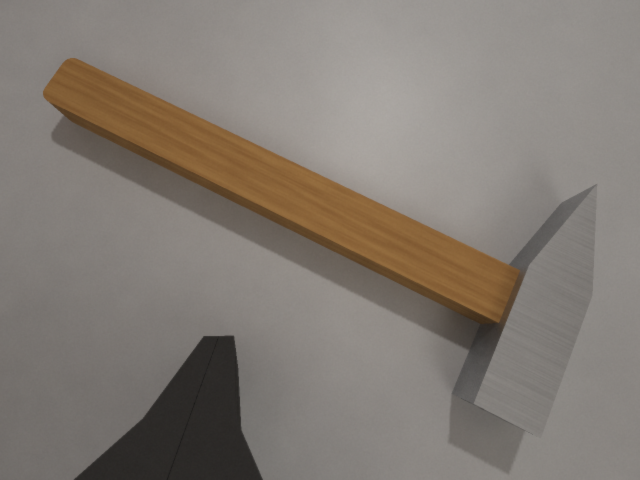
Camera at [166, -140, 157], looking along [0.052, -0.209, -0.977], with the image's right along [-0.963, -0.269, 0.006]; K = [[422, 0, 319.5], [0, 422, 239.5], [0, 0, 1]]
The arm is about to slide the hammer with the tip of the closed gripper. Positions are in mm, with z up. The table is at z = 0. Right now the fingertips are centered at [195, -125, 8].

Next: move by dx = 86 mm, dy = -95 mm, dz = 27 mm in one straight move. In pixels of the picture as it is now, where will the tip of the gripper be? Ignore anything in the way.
[51, 3]

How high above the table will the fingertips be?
35 mm

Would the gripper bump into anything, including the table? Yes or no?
No
